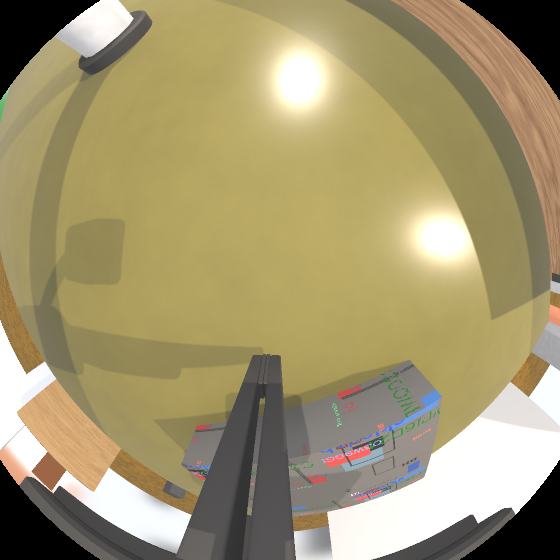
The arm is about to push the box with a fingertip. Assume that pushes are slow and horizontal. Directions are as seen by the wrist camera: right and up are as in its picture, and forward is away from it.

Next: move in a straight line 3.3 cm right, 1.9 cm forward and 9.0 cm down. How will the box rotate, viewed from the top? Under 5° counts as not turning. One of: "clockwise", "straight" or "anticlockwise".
straight

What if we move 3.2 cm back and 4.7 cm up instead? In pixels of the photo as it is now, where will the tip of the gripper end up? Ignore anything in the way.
(261, 277)
